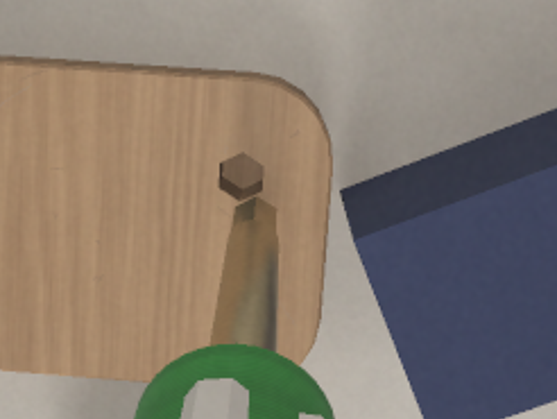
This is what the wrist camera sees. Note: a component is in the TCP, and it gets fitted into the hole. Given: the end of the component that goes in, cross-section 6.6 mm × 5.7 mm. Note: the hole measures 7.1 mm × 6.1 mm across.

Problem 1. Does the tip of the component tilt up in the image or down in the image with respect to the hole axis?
up
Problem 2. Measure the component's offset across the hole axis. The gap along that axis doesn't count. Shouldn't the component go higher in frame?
Yes
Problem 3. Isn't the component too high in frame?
No
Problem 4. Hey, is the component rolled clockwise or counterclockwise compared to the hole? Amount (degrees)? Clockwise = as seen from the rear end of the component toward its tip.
counterclockwise, 2.0°
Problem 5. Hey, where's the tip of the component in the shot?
x=255, y=217
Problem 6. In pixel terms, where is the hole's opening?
x=241, y=176
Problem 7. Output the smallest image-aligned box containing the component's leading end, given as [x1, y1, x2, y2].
[234, 196, 276, 239]
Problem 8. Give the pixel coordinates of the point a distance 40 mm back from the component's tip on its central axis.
x=242, y=360
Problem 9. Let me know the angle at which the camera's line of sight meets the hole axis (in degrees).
12.1°
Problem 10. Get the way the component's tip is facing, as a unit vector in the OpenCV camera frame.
[0.05, -0.23, 0.97]
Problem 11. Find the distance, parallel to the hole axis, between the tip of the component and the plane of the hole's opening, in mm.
Can't tell exactly when looking along the axis: about 0 to 13 mm. A side view would help.
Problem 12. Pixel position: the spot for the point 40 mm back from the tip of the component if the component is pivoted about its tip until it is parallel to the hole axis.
x=243, y=323
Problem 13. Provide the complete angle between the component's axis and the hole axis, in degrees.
5.3°
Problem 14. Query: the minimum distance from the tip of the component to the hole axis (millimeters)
5.7 mm
